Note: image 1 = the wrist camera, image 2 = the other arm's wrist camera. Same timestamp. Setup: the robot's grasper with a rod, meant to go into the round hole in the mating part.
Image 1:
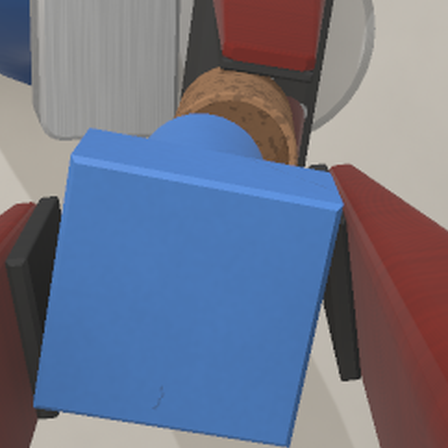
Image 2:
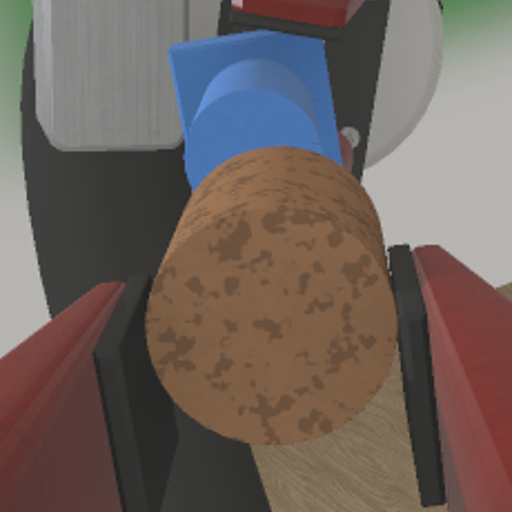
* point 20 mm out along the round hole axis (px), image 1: (227, 193)
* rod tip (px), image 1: (200, 178)
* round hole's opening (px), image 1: (231, 158)
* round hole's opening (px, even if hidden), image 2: (281, 245)
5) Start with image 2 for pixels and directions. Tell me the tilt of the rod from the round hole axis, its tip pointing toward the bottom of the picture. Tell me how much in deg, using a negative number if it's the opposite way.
-1.4
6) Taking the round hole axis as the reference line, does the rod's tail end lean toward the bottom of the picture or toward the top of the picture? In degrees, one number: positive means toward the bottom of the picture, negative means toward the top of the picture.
1.4
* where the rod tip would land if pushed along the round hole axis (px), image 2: (240, 213)
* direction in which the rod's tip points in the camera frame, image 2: [0.09, 0.27, -0.96]
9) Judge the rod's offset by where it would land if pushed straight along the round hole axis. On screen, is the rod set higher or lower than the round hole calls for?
higher
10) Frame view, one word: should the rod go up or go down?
down
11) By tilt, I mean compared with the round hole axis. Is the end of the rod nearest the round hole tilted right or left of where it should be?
right
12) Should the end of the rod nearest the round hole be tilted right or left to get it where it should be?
left
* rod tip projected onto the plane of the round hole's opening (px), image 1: (210, 131)
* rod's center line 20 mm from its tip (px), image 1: (195, 219)
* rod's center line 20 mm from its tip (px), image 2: (256, 132)
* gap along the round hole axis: 27.6 mm
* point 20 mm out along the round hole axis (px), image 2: (286, 199)
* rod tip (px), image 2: (253, 158)
